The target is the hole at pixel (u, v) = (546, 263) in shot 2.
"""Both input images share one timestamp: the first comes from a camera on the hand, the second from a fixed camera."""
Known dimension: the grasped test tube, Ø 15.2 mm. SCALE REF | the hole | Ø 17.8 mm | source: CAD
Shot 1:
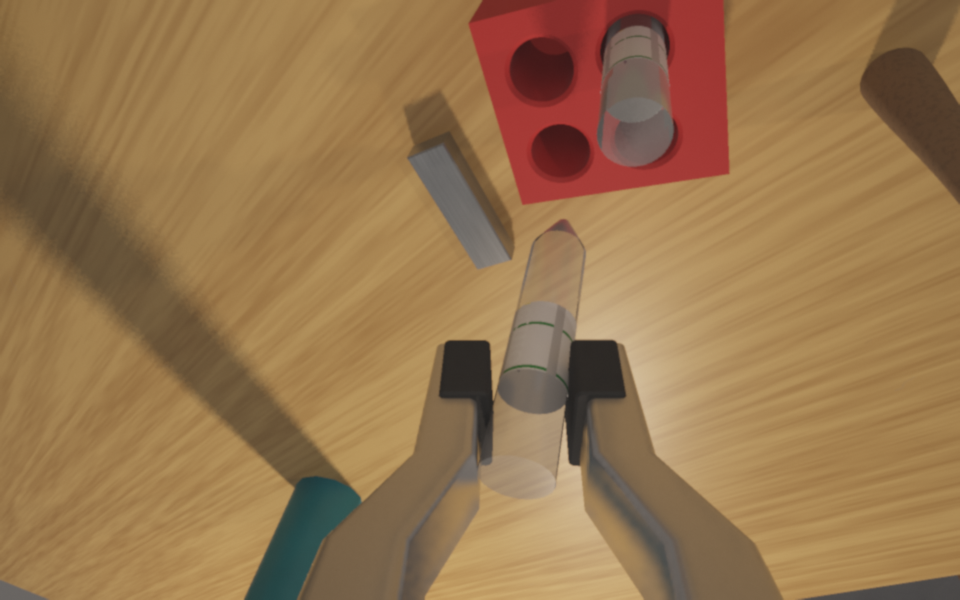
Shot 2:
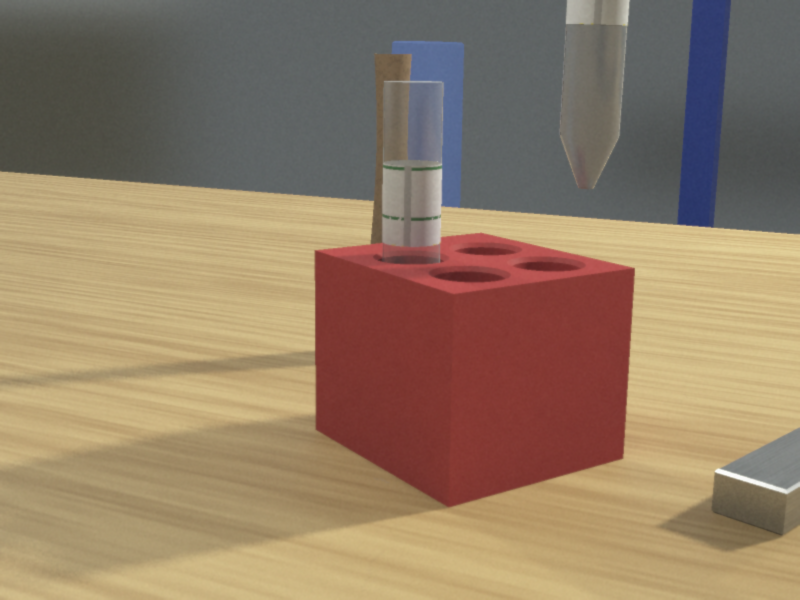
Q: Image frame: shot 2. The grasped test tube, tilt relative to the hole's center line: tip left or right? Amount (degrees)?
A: Left, 1 deg
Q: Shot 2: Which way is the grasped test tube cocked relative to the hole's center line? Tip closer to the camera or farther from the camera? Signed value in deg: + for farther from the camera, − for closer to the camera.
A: 1
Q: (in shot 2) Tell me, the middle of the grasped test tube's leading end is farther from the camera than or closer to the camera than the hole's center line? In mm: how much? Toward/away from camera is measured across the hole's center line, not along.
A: Farther, 8.7 mm
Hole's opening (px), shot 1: (560, 153)
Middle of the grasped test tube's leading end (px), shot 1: (563, 224)
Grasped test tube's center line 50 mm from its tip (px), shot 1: (539, 351)
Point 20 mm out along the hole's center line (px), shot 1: (553, 189)
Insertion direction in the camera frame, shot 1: [0.18, -0.67, 0.72]
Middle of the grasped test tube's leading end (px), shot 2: (585, 188)
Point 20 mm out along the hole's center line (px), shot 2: (549, 186)
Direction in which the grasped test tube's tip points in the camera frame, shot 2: [-0.02, 0.97, 0.24]
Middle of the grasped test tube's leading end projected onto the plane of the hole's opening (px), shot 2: (582, 258)
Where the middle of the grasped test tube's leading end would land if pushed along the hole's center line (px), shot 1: (568, 189)
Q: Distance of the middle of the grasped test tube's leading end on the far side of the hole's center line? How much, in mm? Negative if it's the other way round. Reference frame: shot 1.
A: 11.8
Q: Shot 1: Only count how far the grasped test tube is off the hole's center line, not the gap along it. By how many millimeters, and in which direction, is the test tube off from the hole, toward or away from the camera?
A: 11.8 mm away from the camera
